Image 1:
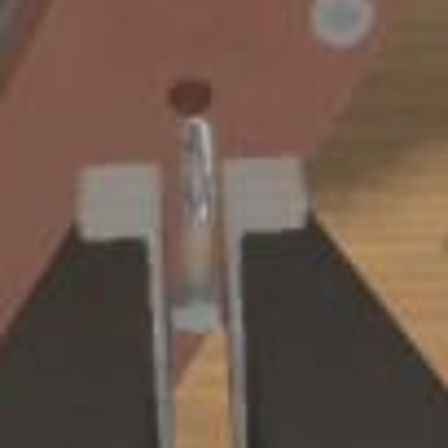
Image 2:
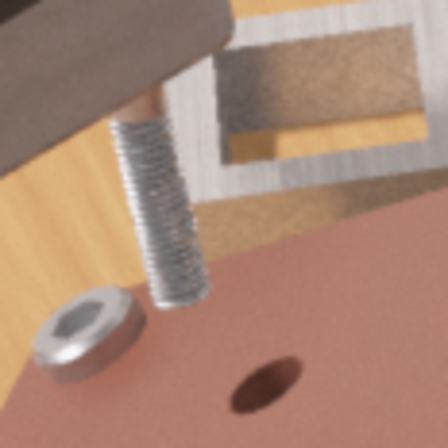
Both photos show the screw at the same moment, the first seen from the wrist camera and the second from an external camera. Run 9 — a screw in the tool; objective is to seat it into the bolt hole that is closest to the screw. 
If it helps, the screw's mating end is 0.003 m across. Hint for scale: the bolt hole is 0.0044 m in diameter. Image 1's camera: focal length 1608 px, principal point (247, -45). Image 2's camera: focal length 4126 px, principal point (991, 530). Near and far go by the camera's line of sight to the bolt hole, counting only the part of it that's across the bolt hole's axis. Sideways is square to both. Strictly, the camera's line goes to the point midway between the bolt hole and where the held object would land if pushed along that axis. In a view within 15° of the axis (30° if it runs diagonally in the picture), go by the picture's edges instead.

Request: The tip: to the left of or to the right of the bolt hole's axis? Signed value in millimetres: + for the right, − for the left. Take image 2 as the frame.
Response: -0.7

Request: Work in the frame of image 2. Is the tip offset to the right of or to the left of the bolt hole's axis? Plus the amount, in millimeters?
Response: Left, 0.7 mm

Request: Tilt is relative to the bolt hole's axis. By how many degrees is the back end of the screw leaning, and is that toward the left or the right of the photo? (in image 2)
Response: 20°, toward the right.

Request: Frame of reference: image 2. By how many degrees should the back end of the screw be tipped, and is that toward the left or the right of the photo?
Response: 20°, toward the left.

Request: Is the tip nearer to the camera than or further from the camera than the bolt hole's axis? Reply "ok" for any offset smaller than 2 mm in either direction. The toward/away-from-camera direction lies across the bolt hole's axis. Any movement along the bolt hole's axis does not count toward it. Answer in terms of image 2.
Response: ok

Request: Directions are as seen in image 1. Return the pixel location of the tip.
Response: (196, 126)

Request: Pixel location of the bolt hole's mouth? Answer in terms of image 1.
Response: (190, 96)

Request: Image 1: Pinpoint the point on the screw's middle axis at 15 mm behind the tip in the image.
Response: (196, 268)

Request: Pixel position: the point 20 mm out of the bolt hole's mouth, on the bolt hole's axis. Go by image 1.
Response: (196, 221)

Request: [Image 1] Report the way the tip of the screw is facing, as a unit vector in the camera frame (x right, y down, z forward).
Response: [-0.02, -0.75, 0.67]

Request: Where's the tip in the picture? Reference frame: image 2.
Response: (182, 295)

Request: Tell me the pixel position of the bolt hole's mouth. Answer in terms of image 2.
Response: (265, 385)

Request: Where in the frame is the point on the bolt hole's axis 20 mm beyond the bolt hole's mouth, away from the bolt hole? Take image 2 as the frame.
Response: (43, 83)

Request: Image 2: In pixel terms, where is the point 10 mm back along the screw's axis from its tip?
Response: (140, 119)

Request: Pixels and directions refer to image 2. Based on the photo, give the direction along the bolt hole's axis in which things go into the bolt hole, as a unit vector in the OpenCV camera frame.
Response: [0.44, 0.71, 0.55]

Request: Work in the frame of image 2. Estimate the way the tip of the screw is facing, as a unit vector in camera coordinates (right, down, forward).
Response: [0.09, 0.83, 0.56]

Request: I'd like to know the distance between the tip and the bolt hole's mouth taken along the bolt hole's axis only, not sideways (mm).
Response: 6.5 mm

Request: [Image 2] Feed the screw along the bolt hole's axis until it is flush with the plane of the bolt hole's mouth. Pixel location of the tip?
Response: (252, 389)

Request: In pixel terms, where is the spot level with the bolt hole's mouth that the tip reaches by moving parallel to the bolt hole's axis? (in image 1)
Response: (194, 89)

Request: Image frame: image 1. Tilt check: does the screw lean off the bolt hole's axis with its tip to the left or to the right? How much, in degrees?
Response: Right, 2°
